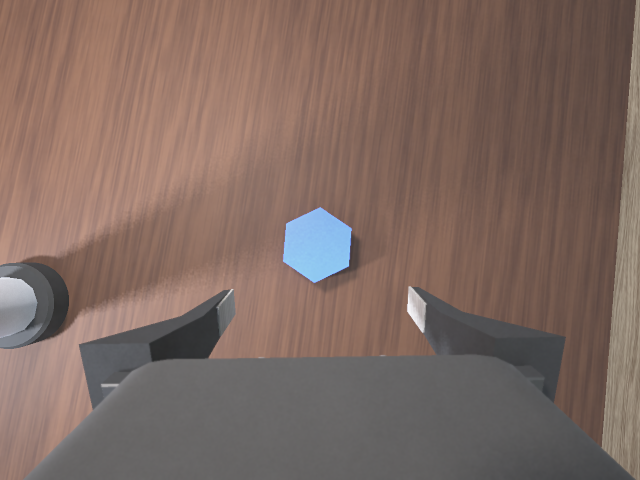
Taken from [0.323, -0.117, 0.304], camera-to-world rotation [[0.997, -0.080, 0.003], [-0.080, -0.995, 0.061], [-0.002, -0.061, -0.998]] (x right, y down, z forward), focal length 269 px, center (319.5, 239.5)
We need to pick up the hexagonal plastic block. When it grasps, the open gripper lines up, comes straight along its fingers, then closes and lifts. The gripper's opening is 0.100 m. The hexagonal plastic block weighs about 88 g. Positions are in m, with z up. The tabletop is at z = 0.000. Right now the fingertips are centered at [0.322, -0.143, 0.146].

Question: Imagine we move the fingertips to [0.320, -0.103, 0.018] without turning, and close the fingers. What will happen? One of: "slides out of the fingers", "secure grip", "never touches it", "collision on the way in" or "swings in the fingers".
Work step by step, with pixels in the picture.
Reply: Open fingertips: [269, 244] and [363, 242]
Their height above the table: 0.018 m
Way in: clear.
The fingers overlap it by 0.009 m from their tips.
Width at the pads: 0.069 m
Once gripped, the pads press on it about 5° from head-on.
Weight: about 88 g
Center of mass: [317, 245]
The pads can hold that.
Answer: secure grip

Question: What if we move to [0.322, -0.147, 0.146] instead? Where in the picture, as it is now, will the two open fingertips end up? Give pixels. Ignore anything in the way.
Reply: [235, 309] and [408, 307]

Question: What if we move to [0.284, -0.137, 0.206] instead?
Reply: [76, 321] and [356, 316]

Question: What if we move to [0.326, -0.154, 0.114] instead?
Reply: [257, 309] and [401, 307]

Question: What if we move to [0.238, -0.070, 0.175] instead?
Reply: [37, 175] and [241, 171]

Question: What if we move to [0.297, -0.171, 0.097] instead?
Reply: [225, 331] and [358, 329]

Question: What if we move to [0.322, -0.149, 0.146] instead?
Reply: [235, 312] and [408, 309]

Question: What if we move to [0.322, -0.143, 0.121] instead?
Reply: [246, 295] and [395, 292]

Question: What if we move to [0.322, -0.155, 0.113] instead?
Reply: [251, 311] and [394, 309]
